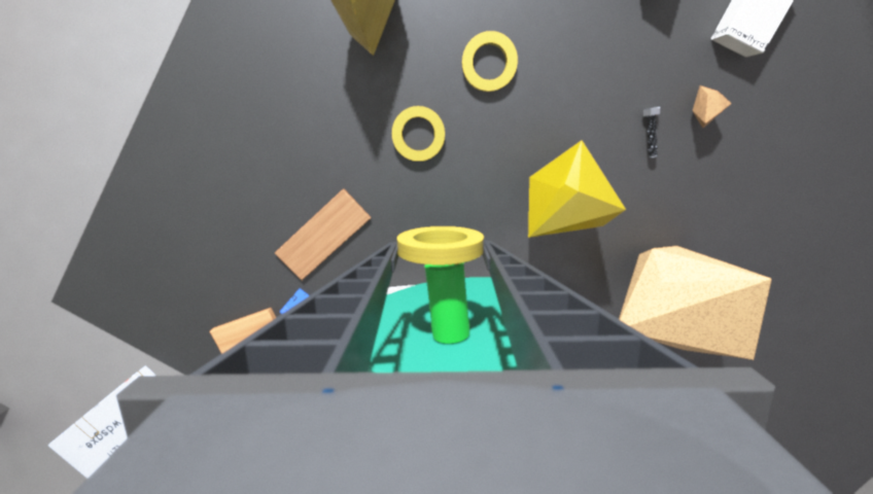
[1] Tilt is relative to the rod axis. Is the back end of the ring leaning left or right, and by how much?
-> Right, 5°
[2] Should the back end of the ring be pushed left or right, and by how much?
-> Left, 5°
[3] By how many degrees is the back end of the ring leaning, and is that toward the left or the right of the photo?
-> 5°, toward the right.
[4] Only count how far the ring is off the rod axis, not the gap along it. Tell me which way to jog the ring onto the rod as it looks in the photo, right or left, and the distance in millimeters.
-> Right, 1.0 millimeters
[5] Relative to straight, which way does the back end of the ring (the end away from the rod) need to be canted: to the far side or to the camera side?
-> Far side
